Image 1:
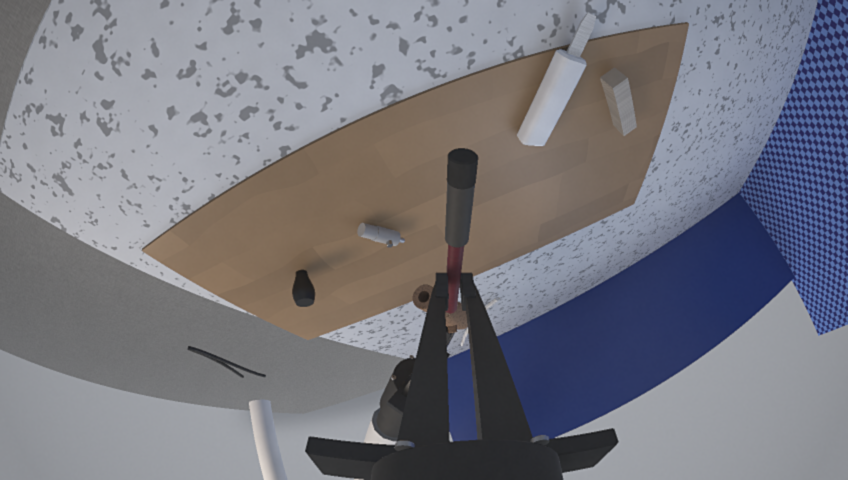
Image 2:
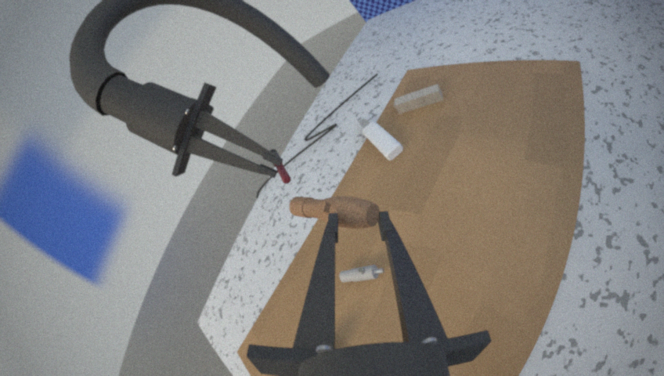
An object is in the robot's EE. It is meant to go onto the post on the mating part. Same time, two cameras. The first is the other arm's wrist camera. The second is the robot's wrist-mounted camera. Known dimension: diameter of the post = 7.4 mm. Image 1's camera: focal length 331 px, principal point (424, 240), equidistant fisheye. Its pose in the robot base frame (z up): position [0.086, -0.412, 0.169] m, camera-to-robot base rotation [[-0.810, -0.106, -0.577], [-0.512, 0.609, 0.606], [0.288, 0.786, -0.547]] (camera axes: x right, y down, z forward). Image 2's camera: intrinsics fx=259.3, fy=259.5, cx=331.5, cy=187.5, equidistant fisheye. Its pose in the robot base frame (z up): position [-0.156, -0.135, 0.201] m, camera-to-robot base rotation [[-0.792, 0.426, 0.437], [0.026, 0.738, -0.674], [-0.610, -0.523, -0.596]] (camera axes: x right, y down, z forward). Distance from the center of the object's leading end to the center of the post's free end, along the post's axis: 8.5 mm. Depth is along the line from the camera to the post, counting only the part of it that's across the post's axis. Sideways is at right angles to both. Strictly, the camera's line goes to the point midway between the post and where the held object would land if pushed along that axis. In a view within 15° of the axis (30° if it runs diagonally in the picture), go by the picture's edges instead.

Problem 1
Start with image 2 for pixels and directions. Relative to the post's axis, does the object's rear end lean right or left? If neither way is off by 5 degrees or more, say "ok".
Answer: Right
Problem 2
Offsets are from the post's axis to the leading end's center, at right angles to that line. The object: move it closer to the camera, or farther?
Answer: Closer
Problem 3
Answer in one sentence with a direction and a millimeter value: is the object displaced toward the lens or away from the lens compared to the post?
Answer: It is displaced 21.1 mm away from the lens.
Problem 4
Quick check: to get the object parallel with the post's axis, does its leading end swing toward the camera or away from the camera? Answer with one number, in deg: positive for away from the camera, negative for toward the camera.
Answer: -4
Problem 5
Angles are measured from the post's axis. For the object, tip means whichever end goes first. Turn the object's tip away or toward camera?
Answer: toward
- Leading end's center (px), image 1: (423, 296)
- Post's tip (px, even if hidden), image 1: (450, 309)
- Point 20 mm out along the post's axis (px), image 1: (448, 325)
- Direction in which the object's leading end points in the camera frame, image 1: [-0.43, -0.40, -0.81]
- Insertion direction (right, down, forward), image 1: [-0.01, -0.69, -0.72]
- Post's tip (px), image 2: (286, 180)
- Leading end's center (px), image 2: (297, 206)
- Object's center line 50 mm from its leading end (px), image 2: (341, 211)
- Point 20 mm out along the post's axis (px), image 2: (291, 188)
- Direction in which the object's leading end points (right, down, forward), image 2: [-0.69, -0.02, 0.72]
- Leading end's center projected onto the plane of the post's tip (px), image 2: (294, 202)
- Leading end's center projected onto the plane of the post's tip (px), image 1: (423, 288)
